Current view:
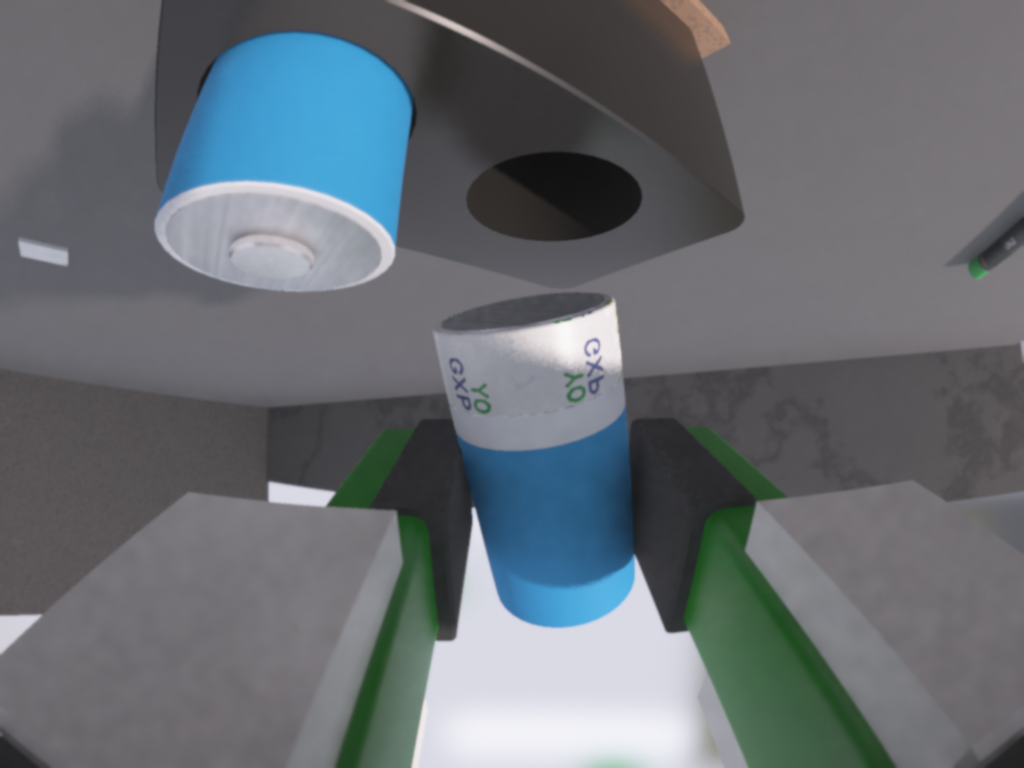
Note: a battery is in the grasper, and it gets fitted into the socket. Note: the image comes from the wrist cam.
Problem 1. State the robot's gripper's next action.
Swing the battery's rear end 8.0 deg left and 27.8 deg to the near side, pivoting on its tip. Move the battery 5 mm right and 1 mm to the far side. Then push it straight in.
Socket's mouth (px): [554, 203]
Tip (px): [522, 308]
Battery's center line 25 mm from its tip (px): [547, 463]
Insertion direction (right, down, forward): [0.00, -0.99, 0.15]
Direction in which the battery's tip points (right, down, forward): [-0.17, -0.93, -0.31]
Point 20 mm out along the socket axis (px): [558, 325]
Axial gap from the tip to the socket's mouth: 18 mm
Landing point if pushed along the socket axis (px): [521, 201]
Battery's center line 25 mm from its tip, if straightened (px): [523, 488]
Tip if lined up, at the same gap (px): [558, 309]
